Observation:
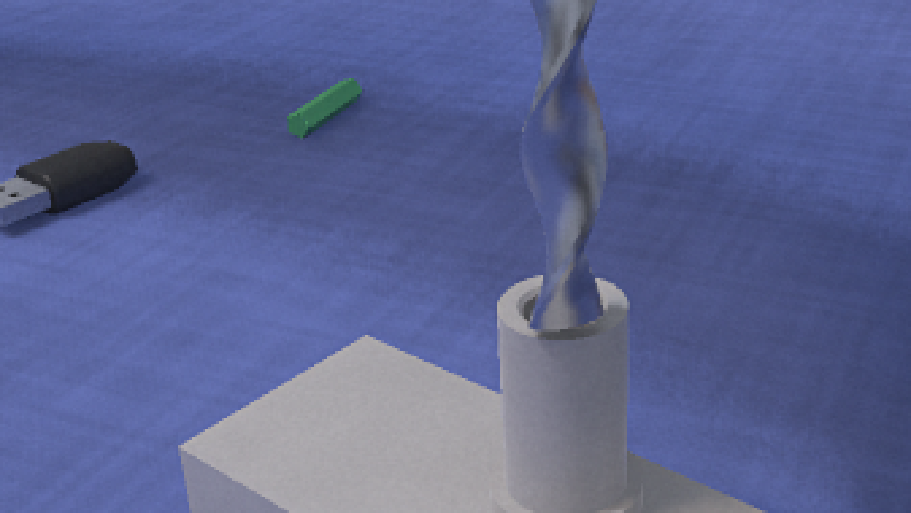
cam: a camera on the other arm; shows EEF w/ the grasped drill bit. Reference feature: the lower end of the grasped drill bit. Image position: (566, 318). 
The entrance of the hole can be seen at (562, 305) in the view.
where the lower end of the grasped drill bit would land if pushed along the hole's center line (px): (566, 330)
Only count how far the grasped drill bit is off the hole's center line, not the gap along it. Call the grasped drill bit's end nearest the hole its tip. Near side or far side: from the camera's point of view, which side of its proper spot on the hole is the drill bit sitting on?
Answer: Near side
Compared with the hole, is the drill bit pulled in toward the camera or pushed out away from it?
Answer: Pulled in
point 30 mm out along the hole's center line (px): (558, 65)
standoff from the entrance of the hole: 1.6 mm
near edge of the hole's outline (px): (563, 326)
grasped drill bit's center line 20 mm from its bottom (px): (563, 157)
